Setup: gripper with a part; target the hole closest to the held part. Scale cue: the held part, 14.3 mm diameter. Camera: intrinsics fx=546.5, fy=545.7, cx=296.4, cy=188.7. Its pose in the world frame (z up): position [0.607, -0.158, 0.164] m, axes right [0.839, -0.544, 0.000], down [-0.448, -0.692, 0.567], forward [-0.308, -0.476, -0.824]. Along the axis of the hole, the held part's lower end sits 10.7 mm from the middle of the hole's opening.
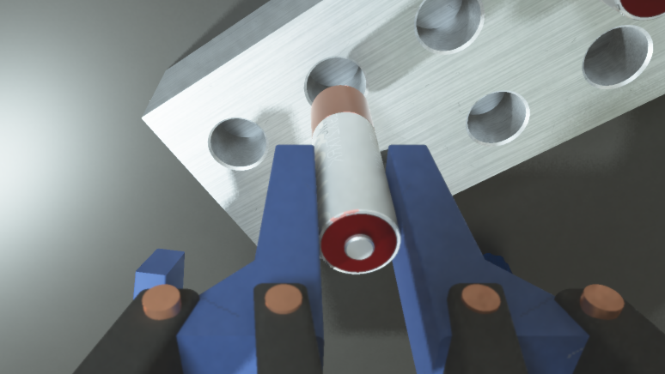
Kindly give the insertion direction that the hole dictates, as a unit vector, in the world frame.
[0.00, 0.00, -1.00]
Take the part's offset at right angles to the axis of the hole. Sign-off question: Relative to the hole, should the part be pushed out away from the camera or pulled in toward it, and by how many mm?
In toward the camera, 1.7 mm
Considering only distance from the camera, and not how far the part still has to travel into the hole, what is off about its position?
It is too far from the camera
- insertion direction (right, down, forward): [0.00, -0.57, 0.82]
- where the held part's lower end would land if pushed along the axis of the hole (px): (337, 93)
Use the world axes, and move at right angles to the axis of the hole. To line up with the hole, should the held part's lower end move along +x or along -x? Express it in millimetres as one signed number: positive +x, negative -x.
0.7
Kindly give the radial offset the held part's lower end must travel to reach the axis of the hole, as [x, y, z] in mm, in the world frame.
[0.7, 1.6, 0.0]
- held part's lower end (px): (339, 111)
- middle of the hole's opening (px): (336, 87)
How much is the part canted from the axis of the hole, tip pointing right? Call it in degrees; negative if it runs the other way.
0
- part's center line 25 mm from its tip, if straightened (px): (347, 165)
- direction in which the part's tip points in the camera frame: [0.00, -0.57, 0.82]
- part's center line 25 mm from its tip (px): (347, 165)
